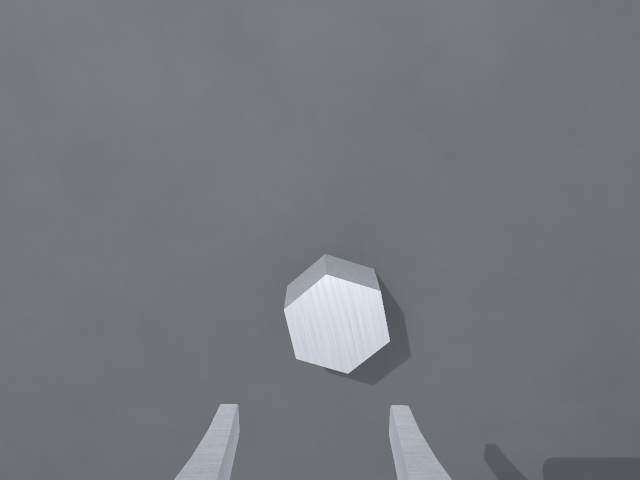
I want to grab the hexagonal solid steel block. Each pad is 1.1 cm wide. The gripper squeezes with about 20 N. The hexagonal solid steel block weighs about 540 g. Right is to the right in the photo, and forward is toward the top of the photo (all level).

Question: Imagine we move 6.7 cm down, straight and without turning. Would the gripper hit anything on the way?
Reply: No.

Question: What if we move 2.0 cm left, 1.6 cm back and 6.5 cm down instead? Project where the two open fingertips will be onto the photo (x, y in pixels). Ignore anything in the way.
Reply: (215, 354) and (321, 355)

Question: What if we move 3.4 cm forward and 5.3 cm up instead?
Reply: (189, 439) and (434, 440)

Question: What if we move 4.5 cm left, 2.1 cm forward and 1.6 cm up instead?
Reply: (53, 387) and (229, 388)
